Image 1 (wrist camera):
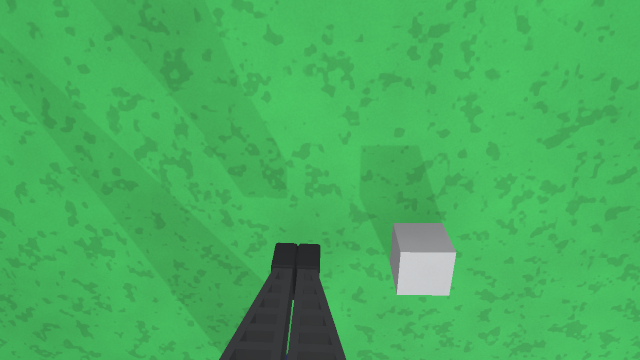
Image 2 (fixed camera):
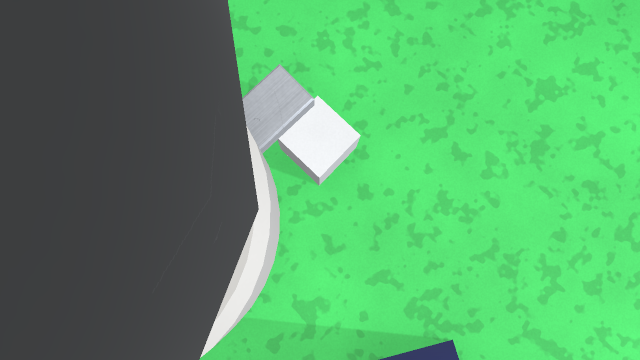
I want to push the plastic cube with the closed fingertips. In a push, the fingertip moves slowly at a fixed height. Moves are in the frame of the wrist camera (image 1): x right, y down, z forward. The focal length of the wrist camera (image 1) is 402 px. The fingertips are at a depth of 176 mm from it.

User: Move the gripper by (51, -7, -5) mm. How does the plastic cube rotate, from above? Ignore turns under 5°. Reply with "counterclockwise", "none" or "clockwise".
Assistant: clockwise

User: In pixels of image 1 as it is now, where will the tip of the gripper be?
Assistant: (416, 245)

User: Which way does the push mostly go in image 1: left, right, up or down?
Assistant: right
